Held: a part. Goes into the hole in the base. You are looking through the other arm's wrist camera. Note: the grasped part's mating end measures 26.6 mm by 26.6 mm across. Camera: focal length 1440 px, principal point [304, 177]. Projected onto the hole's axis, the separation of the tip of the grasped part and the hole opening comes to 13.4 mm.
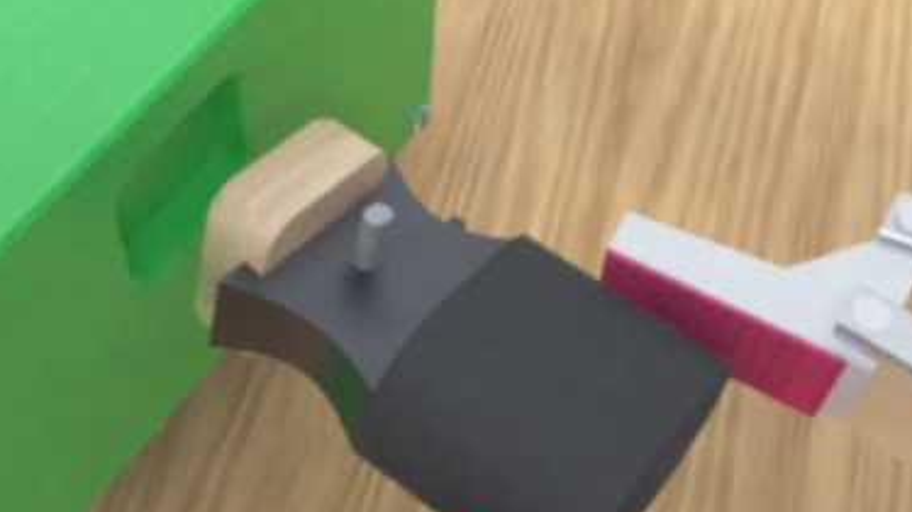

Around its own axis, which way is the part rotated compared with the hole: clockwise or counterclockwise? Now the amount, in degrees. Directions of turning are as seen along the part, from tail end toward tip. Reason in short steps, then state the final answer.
Across its tip, its midline runs from [200, 261] to [317, 175]
Matched to the hole, that would run from [201, 278] to [318, 158]
So it's rolled about 17° clockwise
=> Clockwise, 17°

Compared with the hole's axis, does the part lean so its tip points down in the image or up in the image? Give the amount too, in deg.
Up, 2°

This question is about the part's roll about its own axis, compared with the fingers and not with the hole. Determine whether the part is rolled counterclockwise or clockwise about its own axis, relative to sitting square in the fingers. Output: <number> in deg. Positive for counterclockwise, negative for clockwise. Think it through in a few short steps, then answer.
Across its tip, its midline runs from [200, 261] to [317, 175]
Square in the fingers, that would run from [202, 282] to [318, 153]
So it's rolled about 22° clockwise
=> -22

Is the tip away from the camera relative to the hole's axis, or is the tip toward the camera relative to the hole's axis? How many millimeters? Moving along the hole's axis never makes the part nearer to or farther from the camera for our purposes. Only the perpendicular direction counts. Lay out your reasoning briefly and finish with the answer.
Tip at [261, 216], hole at [189, 182]
Gap along the axis ≈ 13.4 mm
Pushed straight in, it lands at [187, 170]
Its miss has a component of 8.3 px toward the camera
Scale that way ≈ 2.97 px/mm
Offset = 8.3 / 2.97 = 2.8 mm
=> Toward, 2.8 mm
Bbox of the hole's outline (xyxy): [114, 64, 254, 295]
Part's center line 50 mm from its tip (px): [562, 422]
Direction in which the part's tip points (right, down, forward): [-0.77, -0.51, 0.39]
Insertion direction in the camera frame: [-0.80, -0.48, 0.36]
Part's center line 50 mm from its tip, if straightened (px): [571, 412]
